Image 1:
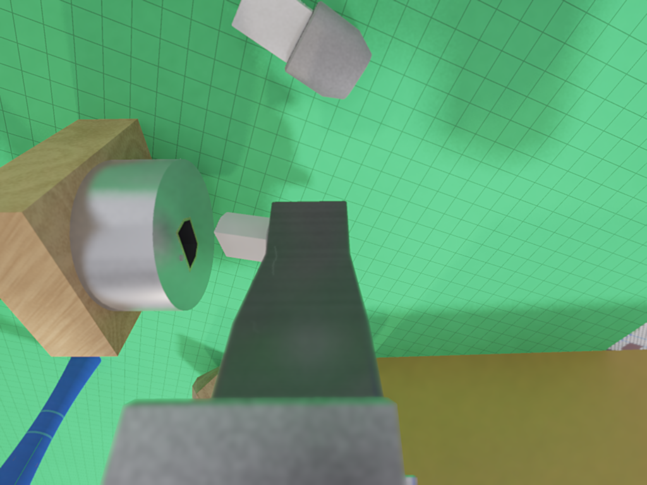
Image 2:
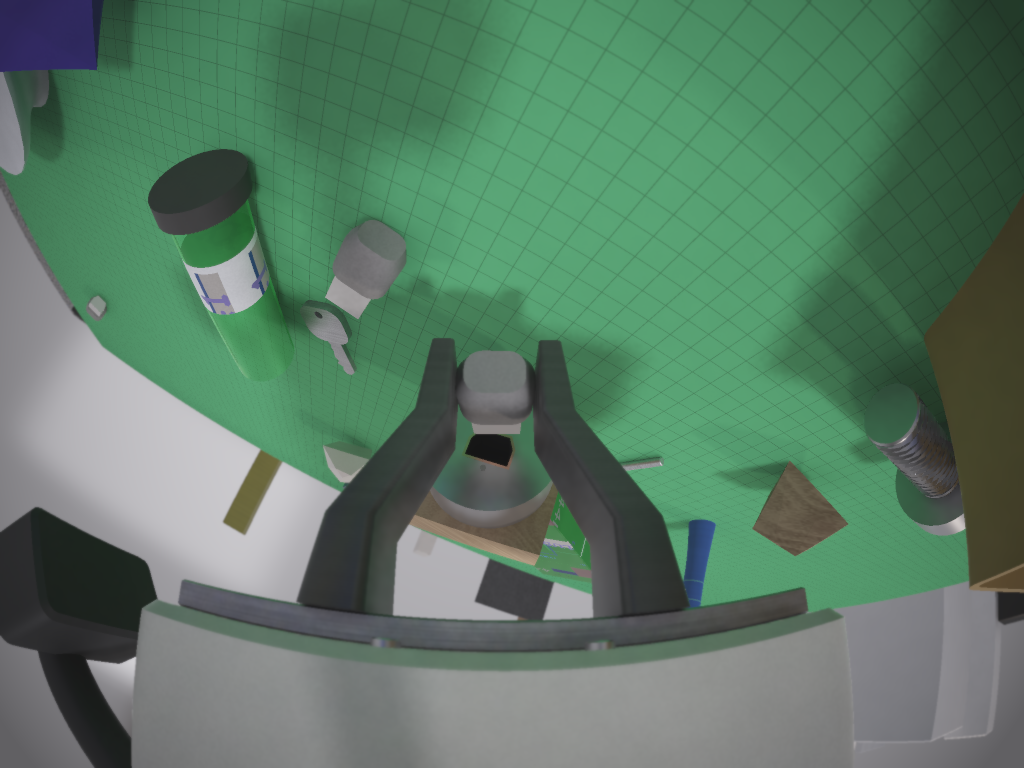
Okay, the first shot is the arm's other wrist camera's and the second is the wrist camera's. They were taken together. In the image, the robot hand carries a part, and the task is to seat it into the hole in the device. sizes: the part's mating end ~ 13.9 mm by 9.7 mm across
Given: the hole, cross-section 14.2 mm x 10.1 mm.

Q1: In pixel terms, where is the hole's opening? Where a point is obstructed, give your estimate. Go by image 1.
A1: [189, 241]
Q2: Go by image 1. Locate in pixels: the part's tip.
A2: [225, 232]
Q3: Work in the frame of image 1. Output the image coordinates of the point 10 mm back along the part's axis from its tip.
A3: [253, 236]
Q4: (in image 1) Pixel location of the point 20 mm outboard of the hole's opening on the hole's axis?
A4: [251, 241]
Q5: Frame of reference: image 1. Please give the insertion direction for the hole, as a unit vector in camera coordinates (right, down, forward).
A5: [-1.00, 0.01, 0.02]
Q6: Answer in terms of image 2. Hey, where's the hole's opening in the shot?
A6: [490, 446]
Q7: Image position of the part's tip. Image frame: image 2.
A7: [497, 418]
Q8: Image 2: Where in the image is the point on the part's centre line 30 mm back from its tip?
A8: [495, 381]
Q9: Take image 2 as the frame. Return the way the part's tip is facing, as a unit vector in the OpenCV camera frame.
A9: [-0.01, 0.38, 0.92]
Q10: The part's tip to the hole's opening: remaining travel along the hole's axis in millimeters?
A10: 10.2 mm
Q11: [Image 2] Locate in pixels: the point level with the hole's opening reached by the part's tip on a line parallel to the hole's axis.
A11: [496, 433]
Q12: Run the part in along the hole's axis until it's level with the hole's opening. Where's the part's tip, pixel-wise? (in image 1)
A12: [194, 232]
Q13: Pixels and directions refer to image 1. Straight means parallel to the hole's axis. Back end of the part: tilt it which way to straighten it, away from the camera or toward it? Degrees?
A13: Away from the camera, 7°
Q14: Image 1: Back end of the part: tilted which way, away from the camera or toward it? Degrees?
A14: Toward the camera, 7°
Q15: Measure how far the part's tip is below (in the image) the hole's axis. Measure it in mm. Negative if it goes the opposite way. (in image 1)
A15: -2.8
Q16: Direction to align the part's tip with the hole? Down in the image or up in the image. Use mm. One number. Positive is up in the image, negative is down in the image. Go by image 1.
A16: -2.8
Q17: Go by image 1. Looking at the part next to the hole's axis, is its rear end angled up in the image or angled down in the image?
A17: down
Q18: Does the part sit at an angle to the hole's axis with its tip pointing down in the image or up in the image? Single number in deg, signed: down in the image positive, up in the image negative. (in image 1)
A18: -8
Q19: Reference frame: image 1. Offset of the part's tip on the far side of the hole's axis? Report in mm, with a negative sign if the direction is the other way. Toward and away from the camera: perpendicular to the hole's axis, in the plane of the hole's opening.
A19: 4.3
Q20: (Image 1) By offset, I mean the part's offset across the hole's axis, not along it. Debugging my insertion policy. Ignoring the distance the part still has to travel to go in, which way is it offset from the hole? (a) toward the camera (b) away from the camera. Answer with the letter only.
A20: b
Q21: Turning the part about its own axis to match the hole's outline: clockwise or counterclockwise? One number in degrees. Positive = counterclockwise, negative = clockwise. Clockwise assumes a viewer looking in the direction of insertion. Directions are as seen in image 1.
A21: -17
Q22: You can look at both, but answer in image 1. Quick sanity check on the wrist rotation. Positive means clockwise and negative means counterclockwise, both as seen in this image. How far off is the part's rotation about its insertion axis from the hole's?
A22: -17°
